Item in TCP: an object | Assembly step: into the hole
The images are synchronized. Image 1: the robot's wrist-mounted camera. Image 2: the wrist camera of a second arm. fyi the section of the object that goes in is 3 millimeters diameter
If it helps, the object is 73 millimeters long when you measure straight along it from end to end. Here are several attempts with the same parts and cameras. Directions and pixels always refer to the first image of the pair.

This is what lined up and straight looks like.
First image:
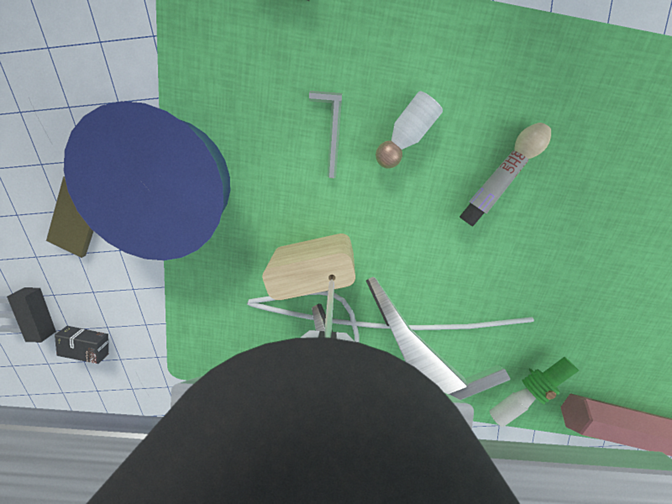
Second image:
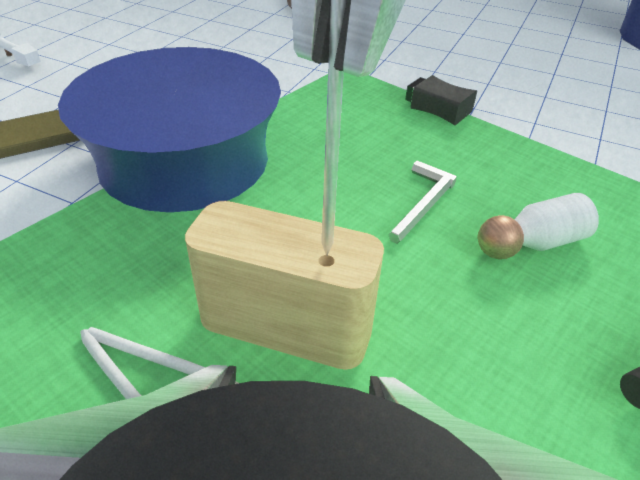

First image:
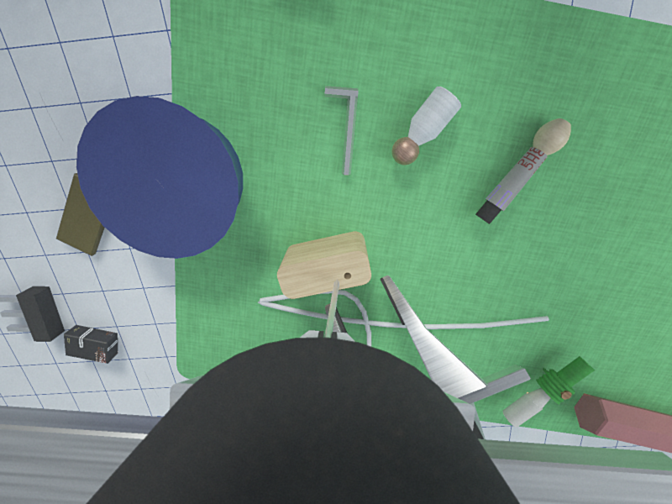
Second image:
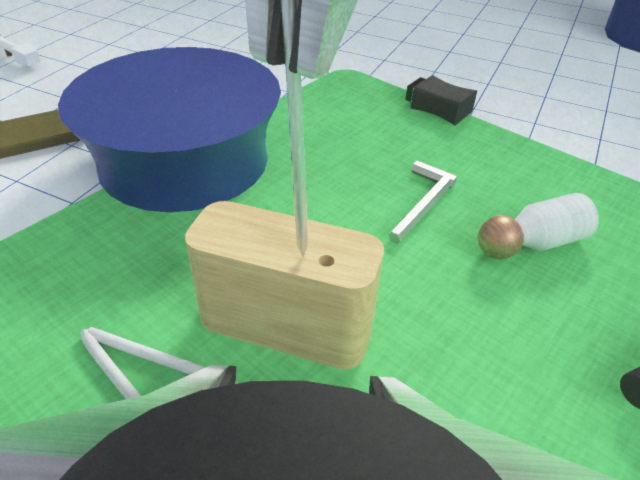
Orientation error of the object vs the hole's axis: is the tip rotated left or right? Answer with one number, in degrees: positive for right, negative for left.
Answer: 3
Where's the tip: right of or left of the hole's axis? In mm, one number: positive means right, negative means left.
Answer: -5.7
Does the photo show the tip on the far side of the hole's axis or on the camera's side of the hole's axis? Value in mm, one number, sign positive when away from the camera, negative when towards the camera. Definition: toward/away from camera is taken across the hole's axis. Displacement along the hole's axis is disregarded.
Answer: 2.1
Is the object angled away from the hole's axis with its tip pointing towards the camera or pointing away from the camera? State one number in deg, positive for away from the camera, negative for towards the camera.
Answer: 0
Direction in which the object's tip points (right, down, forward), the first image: [0.08, -0.37, 0.93]
